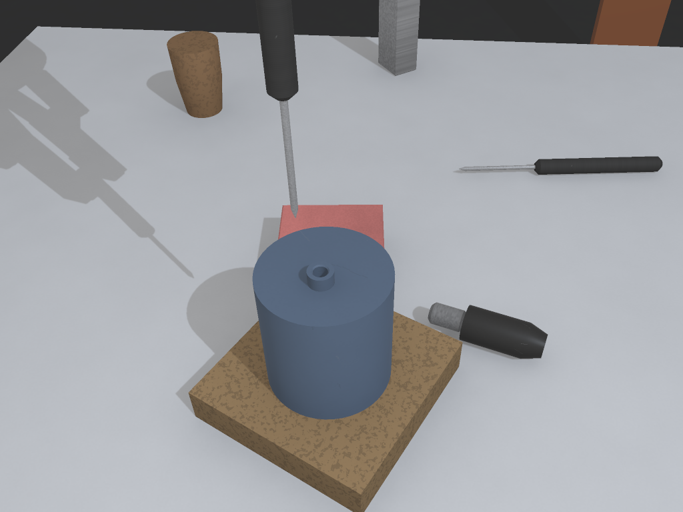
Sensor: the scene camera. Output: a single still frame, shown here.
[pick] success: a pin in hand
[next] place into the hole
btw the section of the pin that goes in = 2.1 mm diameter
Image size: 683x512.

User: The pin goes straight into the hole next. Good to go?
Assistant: No. Shift the pin 5.9 mm right and 3.0 mm toward the camera. Then push it straight in.
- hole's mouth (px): (320,270)
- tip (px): (295,217)
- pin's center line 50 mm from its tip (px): (278,51)
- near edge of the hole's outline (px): (320,276)
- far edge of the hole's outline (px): (319,265)
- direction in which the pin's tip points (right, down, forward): [0.03, 0.73, 0.69]
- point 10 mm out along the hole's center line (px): (318,245)
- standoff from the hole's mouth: 18.7 mm
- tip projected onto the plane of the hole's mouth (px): (299,265)
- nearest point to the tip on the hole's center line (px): (317,222)
